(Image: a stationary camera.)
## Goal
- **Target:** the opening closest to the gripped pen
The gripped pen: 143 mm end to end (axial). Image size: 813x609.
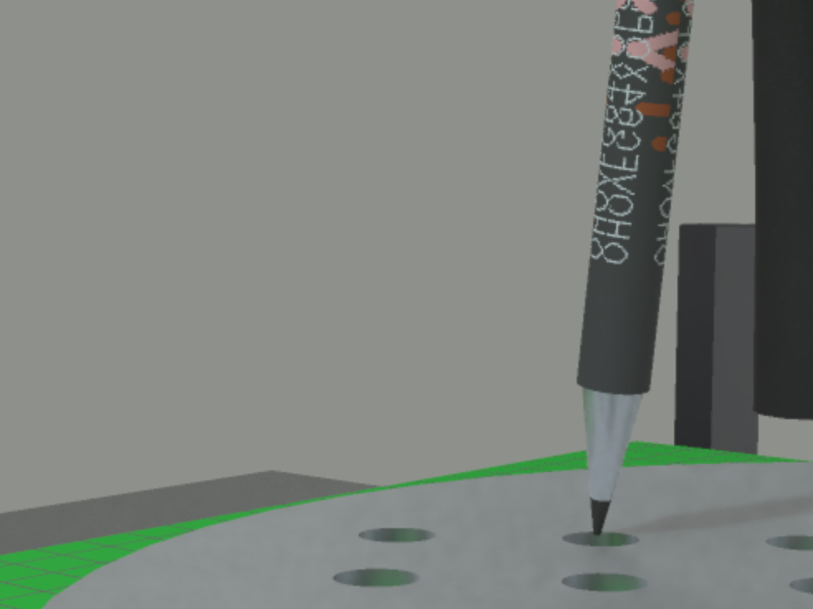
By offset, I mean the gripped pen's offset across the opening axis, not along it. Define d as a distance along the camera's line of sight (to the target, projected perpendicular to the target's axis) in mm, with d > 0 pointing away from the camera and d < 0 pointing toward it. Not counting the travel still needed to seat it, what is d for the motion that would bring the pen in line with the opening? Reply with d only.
-1.6
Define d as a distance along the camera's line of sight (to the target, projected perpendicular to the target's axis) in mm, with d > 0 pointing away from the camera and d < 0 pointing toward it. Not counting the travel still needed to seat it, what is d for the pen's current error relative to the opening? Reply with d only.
1.6
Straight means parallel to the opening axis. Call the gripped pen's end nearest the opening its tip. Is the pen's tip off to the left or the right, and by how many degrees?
The left, 4.9°
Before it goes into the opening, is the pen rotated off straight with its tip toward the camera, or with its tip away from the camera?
It's rotated with its tip away from the camera.
